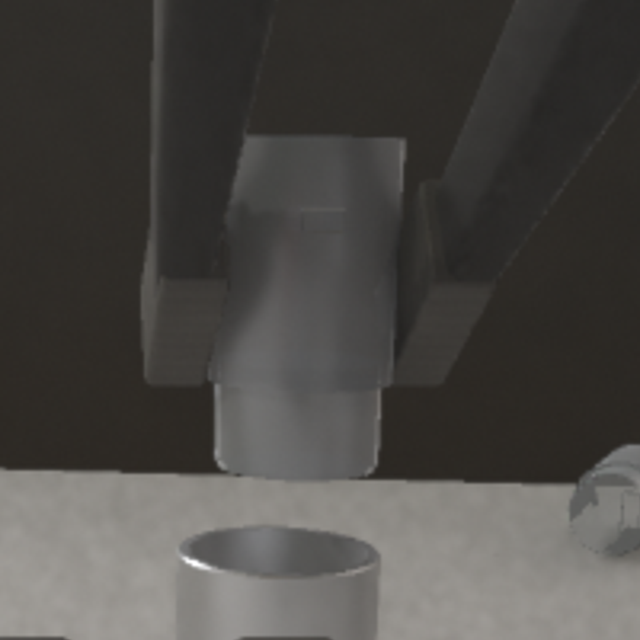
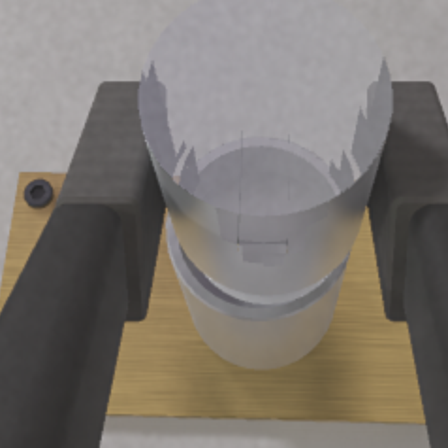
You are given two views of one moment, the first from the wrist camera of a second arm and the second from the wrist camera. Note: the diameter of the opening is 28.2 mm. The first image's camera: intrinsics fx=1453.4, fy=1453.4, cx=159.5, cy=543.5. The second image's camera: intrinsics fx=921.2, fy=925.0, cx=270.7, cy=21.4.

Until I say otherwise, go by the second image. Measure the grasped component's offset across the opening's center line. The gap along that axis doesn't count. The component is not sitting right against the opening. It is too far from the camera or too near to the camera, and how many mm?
Too near to the camera, by 4.5 mm.

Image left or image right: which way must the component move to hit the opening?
Image left
